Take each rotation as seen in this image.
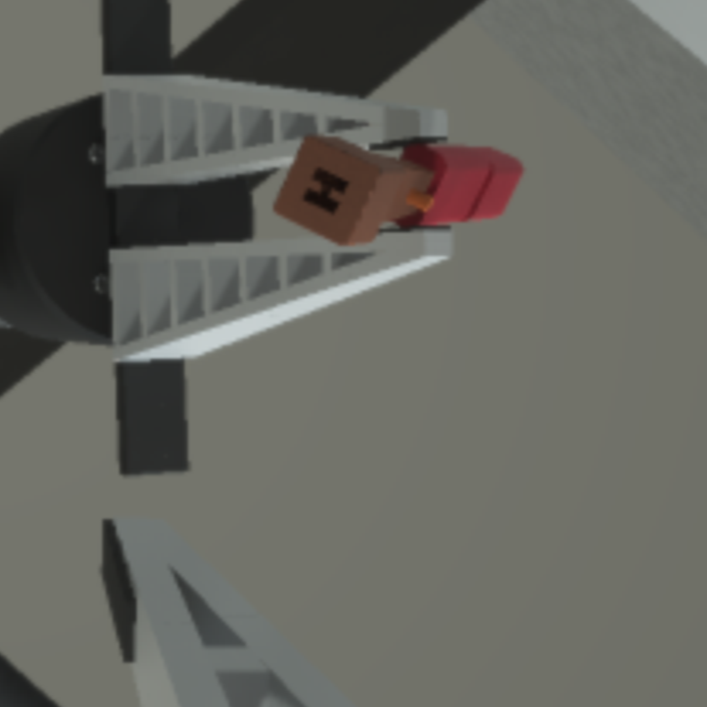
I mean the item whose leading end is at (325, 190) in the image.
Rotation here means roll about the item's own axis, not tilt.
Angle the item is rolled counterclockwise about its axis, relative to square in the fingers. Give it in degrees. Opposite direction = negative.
-29
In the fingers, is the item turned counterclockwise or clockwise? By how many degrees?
clockwise, 29°
